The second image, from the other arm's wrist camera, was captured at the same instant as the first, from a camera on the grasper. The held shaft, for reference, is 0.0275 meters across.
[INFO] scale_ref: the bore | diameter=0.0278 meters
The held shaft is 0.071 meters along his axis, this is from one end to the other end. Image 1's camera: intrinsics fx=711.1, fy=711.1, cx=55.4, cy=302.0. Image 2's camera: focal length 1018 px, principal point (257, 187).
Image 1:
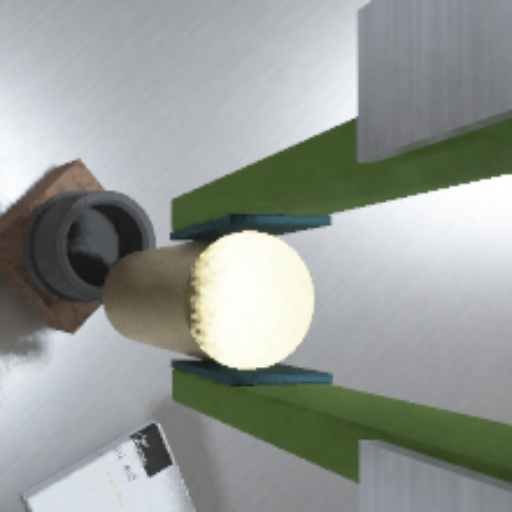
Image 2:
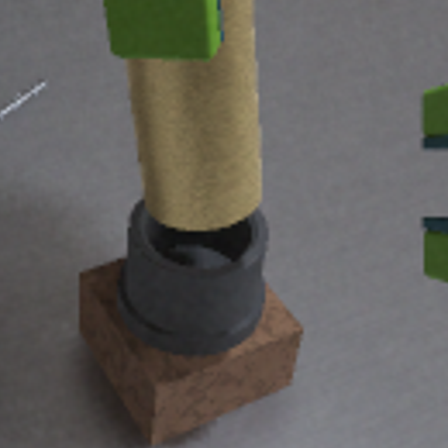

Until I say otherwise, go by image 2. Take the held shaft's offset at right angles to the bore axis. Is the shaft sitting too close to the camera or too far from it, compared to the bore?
Too close

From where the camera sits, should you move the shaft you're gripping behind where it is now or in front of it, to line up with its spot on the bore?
Behind

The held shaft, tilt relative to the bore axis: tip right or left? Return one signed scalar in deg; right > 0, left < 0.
+10

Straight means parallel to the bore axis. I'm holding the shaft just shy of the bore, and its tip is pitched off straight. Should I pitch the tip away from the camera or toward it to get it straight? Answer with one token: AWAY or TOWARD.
AWAY

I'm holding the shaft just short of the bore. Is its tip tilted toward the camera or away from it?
Toward the camera.
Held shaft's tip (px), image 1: (147, 296)
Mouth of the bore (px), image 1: (107, 245)
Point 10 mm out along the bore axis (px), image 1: (119, 245)
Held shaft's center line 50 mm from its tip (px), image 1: (210, 299)
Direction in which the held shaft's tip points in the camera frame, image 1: [-0.16, -0.02, 0.99]
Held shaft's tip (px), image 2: (203, 193)
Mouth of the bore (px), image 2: (199, 225)
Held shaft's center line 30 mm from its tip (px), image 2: (192, 80)
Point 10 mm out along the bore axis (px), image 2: (202, 196)
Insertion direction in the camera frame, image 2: [-0.12, 0.76, 0.64]
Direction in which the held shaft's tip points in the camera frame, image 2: [0.05, 0.81, 0.59]
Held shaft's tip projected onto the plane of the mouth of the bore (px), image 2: (194, 268)
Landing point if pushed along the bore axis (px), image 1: (113, 292)

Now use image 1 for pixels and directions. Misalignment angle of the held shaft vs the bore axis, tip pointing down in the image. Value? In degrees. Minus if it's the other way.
+2

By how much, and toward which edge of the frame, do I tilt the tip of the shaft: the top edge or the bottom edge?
2° toward the top edge
